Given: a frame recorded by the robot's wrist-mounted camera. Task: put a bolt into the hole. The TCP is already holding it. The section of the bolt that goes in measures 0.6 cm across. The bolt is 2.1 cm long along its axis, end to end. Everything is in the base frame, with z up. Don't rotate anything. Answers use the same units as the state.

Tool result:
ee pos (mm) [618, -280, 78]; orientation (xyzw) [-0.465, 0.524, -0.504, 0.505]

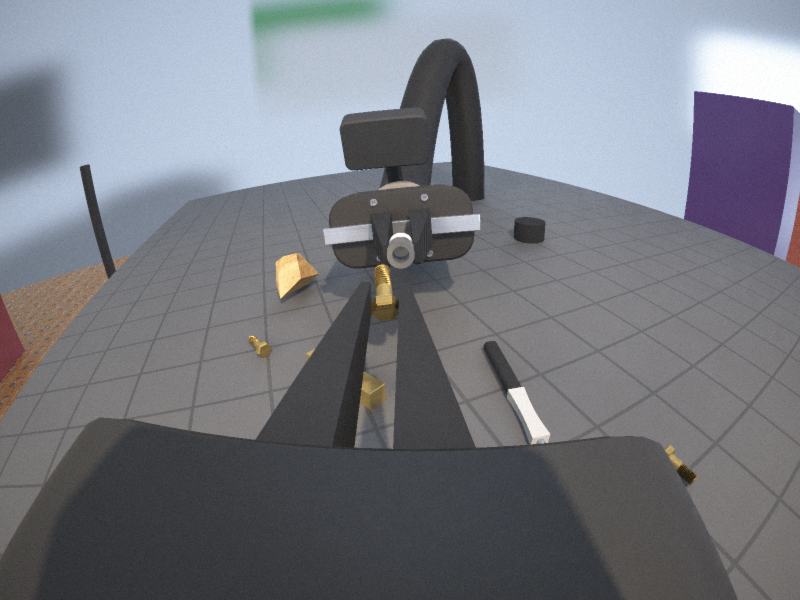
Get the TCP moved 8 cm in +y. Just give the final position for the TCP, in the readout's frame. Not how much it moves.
[618, -200, 78]
